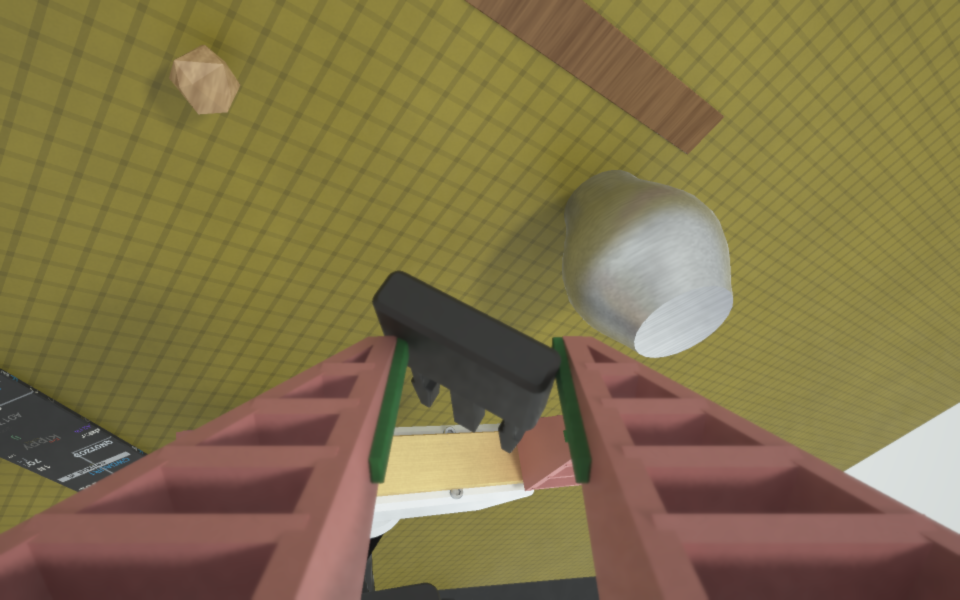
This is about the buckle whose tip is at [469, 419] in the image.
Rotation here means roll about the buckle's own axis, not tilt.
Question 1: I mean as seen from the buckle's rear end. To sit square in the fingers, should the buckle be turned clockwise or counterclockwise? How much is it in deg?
Counterclockwise, 30°
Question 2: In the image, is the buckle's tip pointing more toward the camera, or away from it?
Away
